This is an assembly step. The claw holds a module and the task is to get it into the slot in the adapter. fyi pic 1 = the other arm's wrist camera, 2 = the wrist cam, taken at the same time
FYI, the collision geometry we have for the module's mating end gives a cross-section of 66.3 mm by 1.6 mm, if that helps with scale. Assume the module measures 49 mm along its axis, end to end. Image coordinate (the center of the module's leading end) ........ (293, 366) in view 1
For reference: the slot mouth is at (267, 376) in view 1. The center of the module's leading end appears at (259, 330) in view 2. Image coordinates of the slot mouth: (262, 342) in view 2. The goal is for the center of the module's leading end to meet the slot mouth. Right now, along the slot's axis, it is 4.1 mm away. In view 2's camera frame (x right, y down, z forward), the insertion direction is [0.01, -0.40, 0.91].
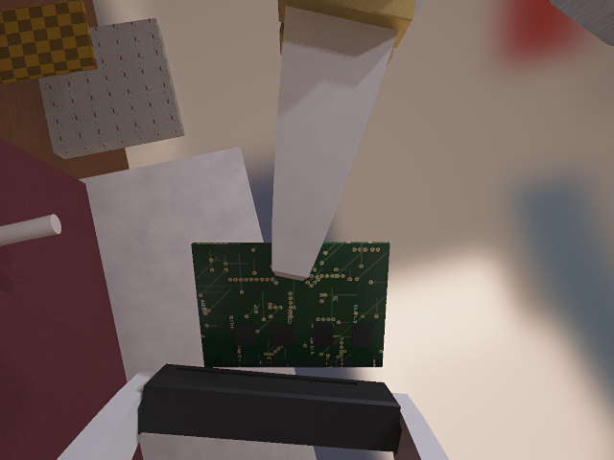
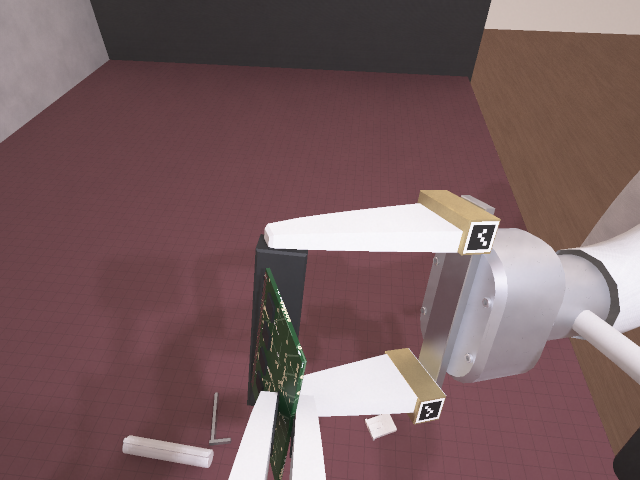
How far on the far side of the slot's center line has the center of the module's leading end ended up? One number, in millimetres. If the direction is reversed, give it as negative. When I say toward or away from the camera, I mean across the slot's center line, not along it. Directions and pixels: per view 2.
-9
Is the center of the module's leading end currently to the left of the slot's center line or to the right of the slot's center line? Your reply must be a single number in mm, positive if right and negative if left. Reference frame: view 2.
-2
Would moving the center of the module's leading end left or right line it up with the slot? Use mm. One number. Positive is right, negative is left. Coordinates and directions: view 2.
2
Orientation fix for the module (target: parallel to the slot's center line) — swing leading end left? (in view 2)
No
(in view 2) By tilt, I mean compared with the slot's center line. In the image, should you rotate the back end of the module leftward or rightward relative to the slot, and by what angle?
Leftward, 20.9°
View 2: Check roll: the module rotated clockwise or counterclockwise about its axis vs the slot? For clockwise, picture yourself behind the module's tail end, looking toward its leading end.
Clockwise
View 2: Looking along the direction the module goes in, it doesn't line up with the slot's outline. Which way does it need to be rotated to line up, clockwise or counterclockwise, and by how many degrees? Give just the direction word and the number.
counterclockwise 2.2
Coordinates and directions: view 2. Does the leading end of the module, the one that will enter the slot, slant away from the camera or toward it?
toward
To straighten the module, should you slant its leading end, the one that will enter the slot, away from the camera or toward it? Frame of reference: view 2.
away
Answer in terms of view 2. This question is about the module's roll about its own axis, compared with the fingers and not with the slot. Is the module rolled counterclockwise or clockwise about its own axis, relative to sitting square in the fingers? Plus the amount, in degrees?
3.5° clockwise
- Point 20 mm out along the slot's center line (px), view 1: (272, 322)
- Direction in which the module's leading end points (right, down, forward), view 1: [0.01, 0.95, 0.32]
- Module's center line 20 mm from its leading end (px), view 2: (270, 366)
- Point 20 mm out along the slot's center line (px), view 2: (255, 373)
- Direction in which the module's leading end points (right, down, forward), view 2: [-0.32, -0.52, 0.79]
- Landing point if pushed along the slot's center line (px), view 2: (260, 325)
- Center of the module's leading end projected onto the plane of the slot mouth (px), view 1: (292, 377)
